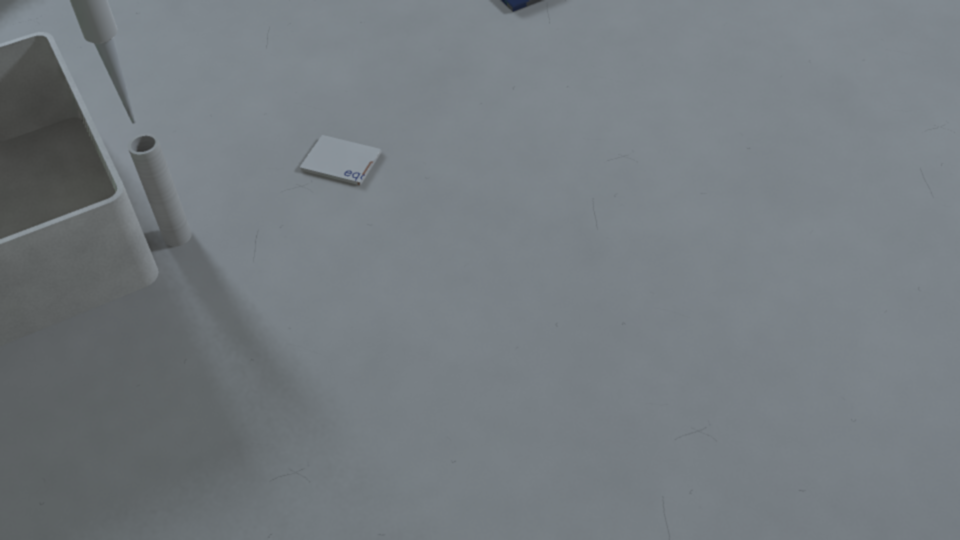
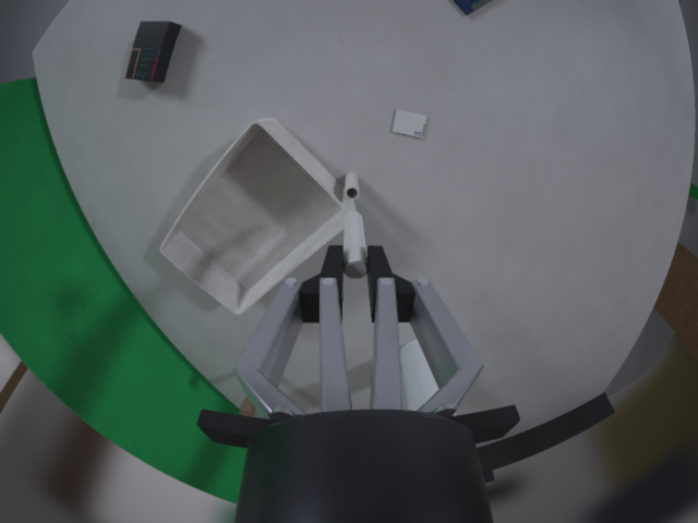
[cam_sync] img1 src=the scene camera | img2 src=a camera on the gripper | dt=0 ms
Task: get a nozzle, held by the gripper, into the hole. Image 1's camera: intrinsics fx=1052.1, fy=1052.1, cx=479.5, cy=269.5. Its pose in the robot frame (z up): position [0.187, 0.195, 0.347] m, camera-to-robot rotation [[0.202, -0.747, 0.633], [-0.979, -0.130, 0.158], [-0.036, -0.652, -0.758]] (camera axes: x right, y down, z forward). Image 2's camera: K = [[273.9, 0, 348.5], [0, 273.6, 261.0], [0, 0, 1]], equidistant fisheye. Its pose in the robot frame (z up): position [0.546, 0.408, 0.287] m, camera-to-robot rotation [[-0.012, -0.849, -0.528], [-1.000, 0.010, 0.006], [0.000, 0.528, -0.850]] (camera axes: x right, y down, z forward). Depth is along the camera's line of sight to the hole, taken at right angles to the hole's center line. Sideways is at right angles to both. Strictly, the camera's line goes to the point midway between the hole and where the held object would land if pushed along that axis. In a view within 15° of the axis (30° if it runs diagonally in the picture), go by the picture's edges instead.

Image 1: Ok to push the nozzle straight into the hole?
Yes. It's lined up and straight, so guide it straight in.
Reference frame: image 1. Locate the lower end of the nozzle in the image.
(133, 122)
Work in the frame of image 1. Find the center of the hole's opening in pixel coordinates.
(143, 143)
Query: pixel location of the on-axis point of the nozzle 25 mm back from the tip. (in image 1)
(115, 73)
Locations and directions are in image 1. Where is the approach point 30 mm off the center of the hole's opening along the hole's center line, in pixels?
(121, 87)
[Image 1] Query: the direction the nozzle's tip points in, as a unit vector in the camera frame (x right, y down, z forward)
[0.03, 0.65, 0.76]
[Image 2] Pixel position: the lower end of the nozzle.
(352, 198)
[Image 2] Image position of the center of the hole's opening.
(352, 193)
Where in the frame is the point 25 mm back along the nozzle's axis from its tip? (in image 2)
(352, 209)
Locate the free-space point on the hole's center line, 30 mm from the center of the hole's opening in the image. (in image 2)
(352, 205)
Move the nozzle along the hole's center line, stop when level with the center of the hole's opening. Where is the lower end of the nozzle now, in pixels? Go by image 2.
(352, 194)
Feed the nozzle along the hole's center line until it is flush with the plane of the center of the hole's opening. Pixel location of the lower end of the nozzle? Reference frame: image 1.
(142, 145)
